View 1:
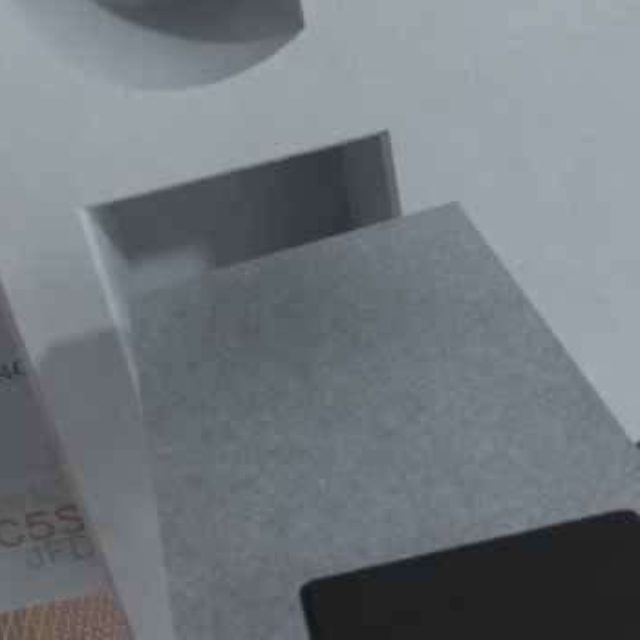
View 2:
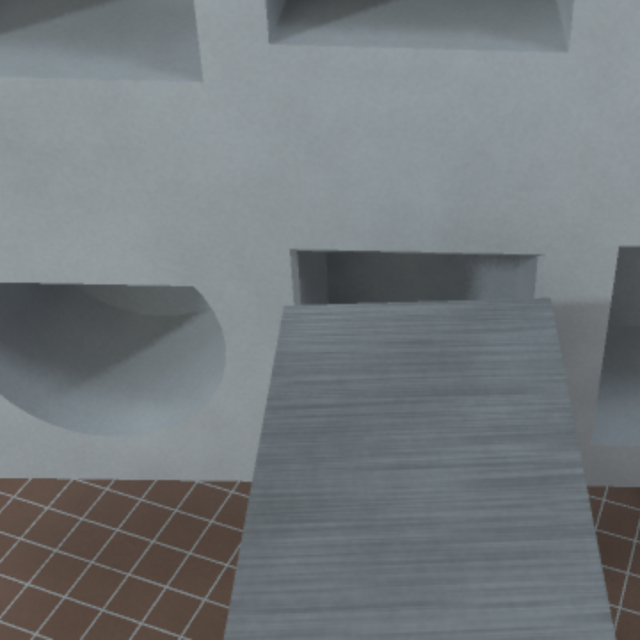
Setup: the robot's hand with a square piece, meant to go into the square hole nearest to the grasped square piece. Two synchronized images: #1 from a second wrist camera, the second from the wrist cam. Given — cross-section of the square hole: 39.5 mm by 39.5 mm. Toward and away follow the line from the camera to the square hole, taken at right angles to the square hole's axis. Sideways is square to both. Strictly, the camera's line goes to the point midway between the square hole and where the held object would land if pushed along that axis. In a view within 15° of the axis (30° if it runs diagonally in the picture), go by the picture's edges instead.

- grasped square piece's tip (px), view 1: [321, 374]
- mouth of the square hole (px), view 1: [260, 297]
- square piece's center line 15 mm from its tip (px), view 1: [353, 460]
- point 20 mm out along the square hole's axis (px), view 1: [288, 388]
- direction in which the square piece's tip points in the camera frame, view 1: [-0.04, -0.49, 0.87]
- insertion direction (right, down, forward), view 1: [-0.02, -0.47, 0.88]
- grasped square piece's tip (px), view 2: [421, 401]
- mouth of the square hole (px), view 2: [416, 349]
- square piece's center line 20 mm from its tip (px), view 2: [422, 499]
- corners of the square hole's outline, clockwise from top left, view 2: [296, 254], [538, 259], [522, 432], [308, 429]
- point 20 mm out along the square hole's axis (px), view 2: [412, 433]
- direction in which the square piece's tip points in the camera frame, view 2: [-0.05, -0.53, 0.85]
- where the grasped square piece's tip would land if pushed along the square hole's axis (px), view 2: [424, 329]
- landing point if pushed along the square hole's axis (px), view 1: [293, 297]

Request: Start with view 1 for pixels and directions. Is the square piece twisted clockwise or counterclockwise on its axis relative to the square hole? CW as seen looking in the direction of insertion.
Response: counterclockwise

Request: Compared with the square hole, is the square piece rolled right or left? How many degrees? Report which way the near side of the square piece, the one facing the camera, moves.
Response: left, 2°

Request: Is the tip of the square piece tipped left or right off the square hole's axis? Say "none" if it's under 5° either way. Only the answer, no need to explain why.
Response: none

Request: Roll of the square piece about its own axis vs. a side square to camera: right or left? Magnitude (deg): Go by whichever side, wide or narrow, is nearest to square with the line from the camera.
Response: right, 5°

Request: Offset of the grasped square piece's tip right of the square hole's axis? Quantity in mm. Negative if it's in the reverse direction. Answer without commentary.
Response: 4.3

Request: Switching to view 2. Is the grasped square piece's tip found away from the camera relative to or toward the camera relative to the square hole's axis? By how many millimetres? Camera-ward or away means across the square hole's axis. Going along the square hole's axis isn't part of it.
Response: toward, 4.4 mm

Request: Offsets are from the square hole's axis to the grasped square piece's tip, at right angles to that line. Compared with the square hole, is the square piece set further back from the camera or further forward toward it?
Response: Further forward
